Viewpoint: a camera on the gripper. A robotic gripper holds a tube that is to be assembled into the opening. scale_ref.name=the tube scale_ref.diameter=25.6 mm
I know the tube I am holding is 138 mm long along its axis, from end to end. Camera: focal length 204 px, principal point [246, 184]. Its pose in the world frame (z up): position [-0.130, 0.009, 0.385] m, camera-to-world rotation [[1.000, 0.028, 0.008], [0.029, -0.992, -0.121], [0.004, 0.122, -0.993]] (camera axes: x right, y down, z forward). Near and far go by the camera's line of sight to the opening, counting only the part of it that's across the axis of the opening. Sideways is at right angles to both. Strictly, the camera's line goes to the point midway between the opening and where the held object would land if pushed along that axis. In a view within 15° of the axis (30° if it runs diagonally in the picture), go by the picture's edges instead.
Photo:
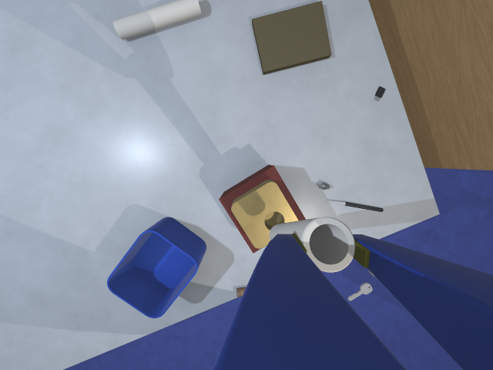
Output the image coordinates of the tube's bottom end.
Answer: [280, 235]
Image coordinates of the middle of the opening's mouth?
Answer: [274, 221]
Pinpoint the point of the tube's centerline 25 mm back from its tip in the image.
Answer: [284, 236]
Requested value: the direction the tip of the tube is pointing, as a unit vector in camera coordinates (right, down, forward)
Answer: [0.00, 0.21, 0.98]
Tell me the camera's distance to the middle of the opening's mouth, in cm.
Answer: 28.6 cm
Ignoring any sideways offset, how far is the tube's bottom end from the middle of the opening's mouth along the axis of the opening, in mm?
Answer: Hard to tell at this size: probably 23 to 53 mm. A closer look would help.
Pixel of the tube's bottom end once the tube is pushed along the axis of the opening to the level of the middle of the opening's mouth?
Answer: [274, 222]
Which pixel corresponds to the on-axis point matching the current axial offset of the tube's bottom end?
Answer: [280, 234]
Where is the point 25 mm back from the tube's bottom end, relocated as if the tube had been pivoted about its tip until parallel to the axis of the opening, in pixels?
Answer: [284, 244]
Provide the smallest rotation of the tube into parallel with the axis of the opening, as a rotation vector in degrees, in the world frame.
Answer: [19, 1, 0]
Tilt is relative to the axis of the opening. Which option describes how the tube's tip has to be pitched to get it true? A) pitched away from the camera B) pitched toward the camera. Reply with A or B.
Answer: B
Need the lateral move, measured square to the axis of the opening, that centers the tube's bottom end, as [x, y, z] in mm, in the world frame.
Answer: [-0.1, 1.4, 0.0]
